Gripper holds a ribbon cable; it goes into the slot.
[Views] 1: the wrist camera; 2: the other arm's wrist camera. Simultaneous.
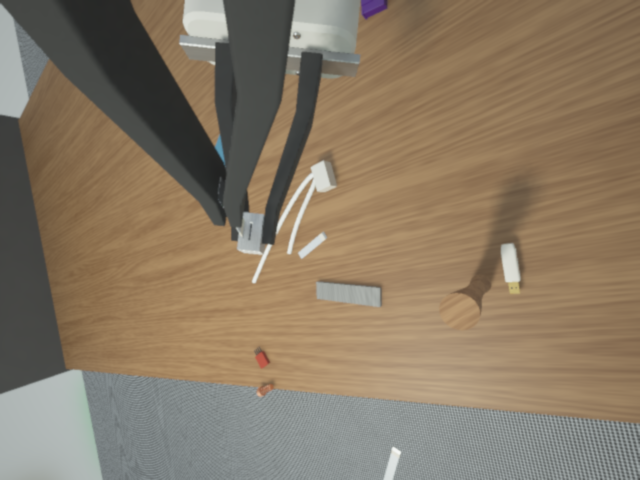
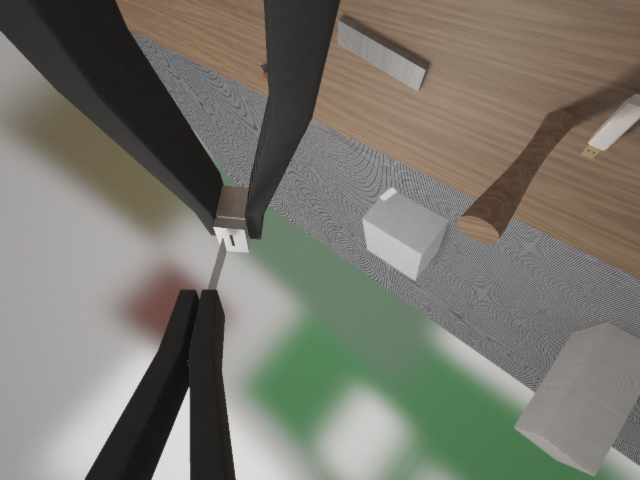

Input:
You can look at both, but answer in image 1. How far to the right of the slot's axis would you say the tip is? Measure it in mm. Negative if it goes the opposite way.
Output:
-3

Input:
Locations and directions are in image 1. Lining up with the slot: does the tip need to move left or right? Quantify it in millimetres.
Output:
right, 3 mm

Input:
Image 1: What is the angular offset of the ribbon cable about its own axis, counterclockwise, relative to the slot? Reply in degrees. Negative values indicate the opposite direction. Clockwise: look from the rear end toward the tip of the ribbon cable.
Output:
1.7

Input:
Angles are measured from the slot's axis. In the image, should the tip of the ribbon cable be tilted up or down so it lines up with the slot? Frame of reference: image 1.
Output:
up

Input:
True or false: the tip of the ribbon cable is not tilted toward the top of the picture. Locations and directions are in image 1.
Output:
True

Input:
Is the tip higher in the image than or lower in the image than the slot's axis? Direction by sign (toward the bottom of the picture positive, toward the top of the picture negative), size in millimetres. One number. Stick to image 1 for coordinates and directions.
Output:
0

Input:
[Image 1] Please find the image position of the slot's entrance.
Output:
[250, 231]

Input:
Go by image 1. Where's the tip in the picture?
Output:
[244, 230]

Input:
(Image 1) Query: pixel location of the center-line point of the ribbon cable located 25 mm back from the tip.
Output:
[235, 214]

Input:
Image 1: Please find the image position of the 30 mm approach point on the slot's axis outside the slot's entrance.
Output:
[240, 222]

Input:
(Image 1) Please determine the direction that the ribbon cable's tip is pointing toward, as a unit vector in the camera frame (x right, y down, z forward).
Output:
[-0.02, 0.27, 0.96]

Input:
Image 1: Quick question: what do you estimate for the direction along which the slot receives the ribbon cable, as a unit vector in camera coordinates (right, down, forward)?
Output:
[-0.03, 0.10, 0.99]

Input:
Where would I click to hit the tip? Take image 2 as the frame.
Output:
[224, 244]

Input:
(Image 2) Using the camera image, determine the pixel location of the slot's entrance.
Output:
[232, 240]

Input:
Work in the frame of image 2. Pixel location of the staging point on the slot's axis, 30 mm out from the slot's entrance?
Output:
[220, 302]

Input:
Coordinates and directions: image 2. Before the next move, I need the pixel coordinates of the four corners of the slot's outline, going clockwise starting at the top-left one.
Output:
[229, 235], [232, 235], [234, 246], [232, 245]

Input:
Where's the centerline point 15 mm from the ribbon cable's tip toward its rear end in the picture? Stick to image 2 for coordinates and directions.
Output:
[216, 271]

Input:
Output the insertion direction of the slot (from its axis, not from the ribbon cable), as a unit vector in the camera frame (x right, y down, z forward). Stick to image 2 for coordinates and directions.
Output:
[0.05, -0.89, 0.45]

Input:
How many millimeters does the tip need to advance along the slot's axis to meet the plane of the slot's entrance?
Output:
3 mm

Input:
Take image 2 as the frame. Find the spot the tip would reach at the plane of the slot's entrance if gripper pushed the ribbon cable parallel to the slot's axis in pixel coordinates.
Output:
[225, 240]

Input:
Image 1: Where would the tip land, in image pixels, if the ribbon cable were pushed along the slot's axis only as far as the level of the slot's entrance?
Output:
[245, 231]

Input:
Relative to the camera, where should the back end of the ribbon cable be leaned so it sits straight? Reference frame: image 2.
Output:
Away from the camera
